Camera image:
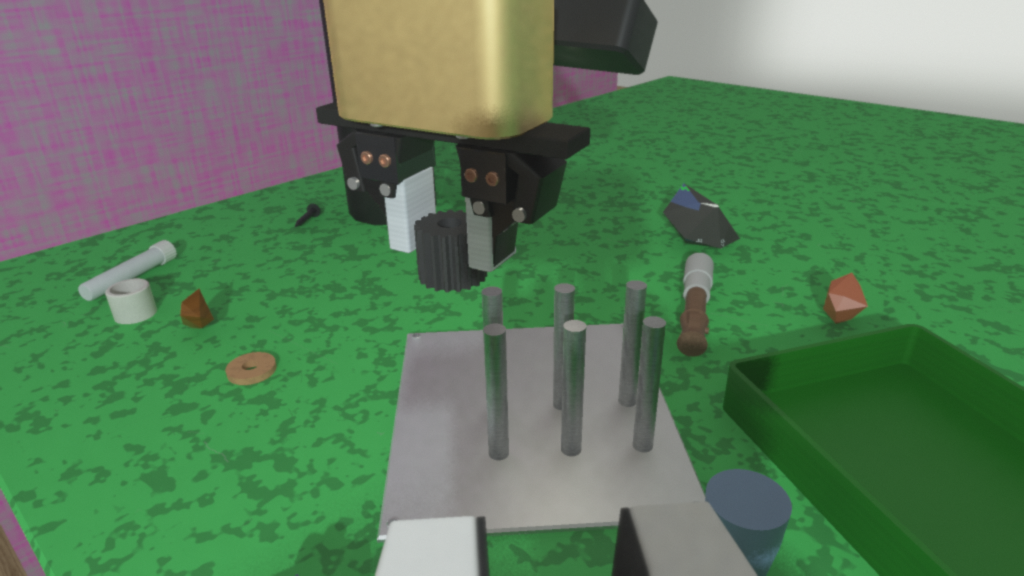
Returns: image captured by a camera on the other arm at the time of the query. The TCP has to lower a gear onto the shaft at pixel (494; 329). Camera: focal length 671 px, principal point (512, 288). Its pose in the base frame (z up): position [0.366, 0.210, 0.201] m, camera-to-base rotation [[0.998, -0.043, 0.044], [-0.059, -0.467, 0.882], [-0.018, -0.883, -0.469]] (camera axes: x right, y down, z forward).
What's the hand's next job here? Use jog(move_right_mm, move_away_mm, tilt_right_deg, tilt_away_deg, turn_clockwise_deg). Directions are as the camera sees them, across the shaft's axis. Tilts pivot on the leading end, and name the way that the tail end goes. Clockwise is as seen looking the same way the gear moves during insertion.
jog(14.8, -9.7, 0, 0, 0)
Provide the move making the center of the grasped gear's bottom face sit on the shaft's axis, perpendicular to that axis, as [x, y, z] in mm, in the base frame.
[15.0, -9.4, 0.0]
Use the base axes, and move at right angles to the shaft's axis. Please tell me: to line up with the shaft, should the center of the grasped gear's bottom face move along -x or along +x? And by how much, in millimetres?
+x, 15.0 mm
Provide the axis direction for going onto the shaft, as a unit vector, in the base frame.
[0.00, 0.00, -1.00]
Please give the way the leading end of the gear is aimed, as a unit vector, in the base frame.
[0.00, 0.00, -1.00]
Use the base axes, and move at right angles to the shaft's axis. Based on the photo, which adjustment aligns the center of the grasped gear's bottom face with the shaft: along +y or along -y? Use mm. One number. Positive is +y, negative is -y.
-9.4
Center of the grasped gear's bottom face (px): (453, 276)
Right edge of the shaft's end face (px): (505, 328)
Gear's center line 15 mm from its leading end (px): (450, 240)
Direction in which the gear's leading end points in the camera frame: [0.01, 0.88, 0.47]
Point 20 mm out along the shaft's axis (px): (492, 283)
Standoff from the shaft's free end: 18.9 mm
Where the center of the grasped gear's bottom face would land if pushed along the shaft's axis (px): (455, 318)
